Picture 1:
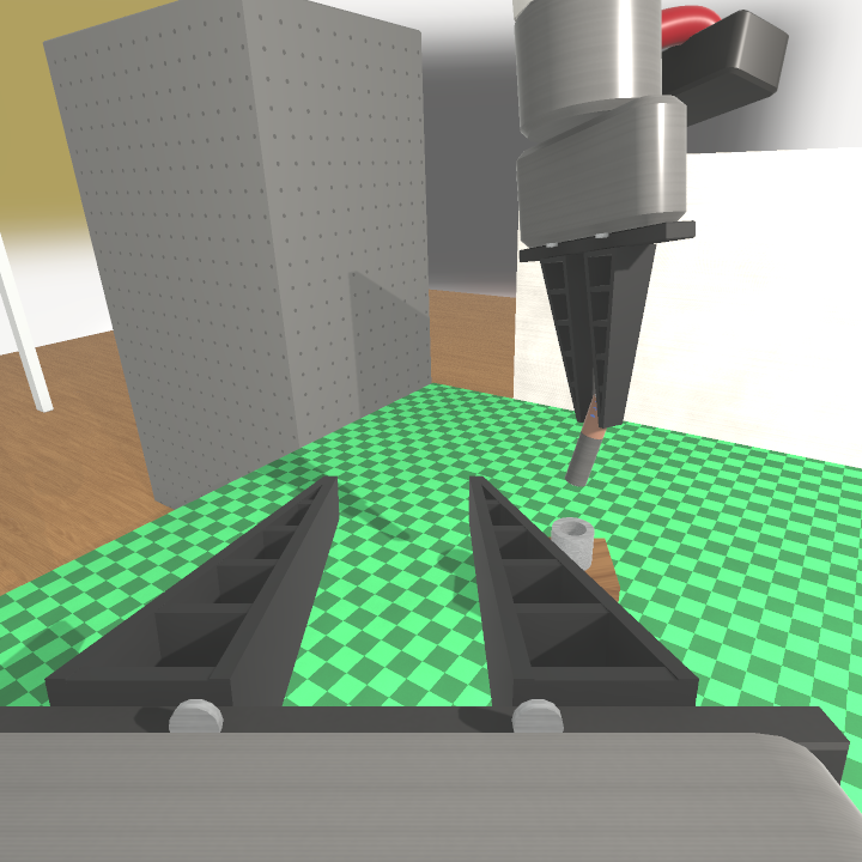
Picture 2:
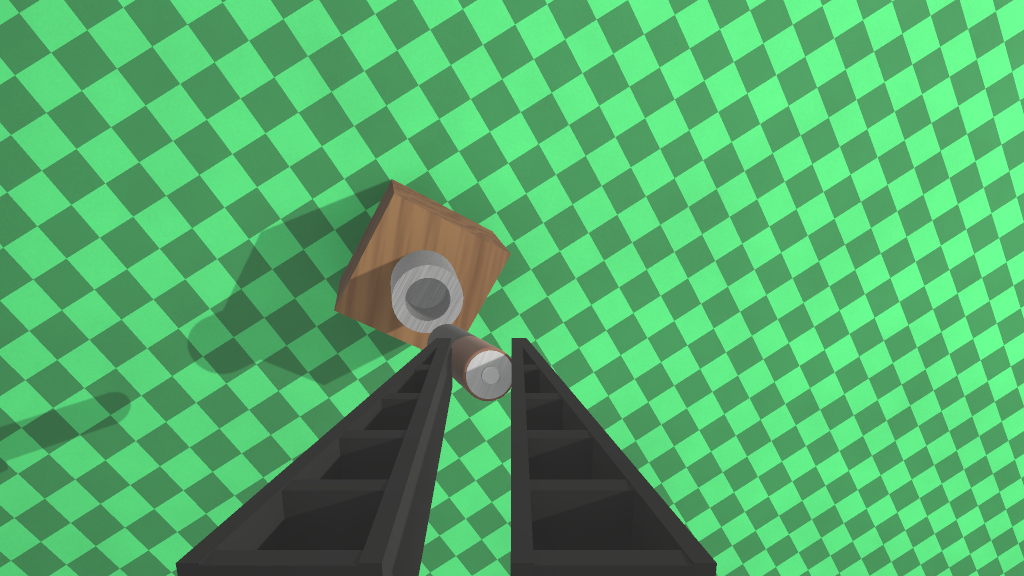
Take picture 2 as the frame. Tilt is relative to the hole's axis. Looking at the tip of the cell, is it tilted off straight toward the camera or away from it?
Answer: Away
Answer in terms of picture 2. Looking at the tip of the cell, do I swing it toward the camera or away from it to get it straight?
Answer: Toward
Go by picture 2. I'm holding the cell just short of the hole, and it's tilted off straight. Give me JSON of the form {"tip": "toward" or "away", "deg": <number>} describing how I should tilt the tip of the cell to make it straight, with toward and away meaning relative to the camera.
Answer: {"tip": "toward", "deg": 11}
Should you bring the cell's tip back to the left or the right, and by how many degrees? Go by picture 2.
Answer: The right, 8°
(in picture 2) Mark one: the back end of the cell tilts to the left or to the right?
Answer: right
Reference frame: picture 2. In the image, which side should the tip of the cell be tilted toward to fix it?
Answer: Right
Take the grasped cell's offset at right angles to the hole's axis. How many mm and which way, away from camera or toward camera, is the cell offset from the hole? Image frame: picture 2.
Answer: 4 mm away from the camera.
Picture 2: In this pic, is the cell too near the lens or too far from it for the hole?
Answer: Too far
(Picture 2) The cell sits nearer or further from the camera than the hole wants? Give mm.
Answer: Further, 4 mm.
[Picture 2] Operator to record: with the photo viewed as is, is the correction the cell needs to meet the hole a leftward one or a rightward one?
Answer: Leftward
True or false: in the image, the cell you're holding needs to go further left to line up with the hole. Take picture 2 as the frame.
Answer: True
